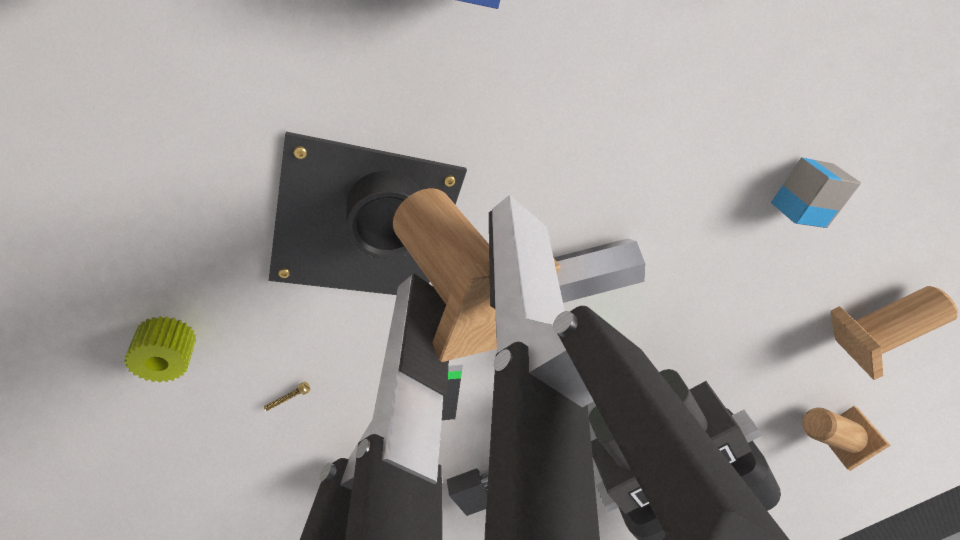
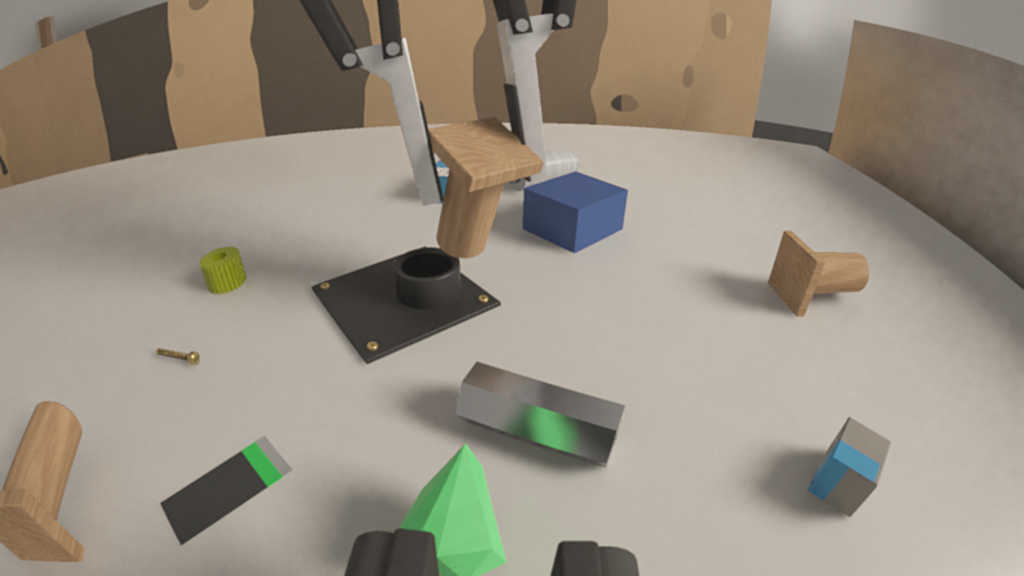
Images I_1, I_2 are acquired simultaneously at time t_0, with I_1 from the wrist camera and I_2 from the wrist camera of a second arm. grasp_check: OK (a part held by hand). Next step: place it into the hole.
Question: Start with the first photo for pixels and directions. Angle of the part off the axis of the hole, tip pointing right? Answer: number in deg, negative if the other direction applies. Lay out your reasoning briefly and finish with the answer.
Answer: Tip at (419, 212)
30 mm back along its center line: (463, 267)
If it were straight, that would be at (430, 267)
The difference has a component of 33.3 px right
At about 3.31 px/mm, that's 33.3 / 3.31 = 10.1 mm
Its back end leans asin(10.1 / 30) = 20° that way, so its tip points left
Answer: -20
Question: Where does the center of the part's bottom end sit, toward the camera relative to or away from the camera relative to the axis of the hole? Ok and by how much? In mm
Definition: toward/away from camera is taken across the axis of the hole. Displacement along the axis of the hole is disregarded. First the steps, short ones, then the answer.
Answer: The first photo: tip at (419, 212), hole at (388, 227)
The second photo: tip at (460, 243), hole at (426, 262)
Let g be the gap along the axis, d the offset away from the first photo's camera, and s the offset to the right in the first photo
s ≈ 11.4 mm
In the first photo it looks -4.0 mm out along the axis: 0.56 g + 0.83 d - 0.04 s = -4.0
In the second photo it looks 7.2 mm out along the axis: 0.87 g - 0.37 d - 0.33 s = 7.2
Solving: g = 8.4 mm, d = -9.9 mm
Answer: 9.9 mm toward
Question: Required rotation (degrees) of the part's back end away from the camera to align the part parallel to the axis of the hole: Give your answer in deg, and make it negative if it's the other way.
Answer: -8
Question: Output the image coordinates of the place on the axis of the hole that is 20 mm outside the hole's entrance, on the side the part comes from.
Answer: (392, 260)
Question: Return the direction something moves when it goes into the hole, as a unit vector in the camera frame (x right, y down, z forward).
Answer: [-0.19, -0.62, 0.76]
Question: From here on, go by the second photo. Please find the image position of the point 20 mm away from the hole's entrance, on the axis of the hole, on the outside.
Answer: (423, 221)
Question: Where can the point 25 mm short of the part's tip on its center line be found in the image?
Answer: (471, 199)
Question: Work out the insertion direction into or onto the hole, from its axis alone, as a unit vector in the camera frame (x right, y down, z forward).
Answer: [-0.02, 0.84, 0.55]
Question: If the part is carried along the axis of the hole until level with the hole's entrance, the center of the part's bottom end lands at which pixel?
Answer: (460, 260)
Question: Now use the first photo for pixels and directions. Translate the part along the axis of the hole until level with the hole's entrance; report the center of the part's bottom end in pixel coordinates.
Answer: (417, 199)
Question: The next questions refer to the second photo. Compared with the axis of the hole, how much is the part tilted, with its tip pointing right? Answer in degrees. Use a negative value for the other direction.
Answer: -10
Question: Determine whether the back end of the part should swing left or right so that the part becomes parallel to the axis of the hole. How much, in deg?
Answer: 10° left
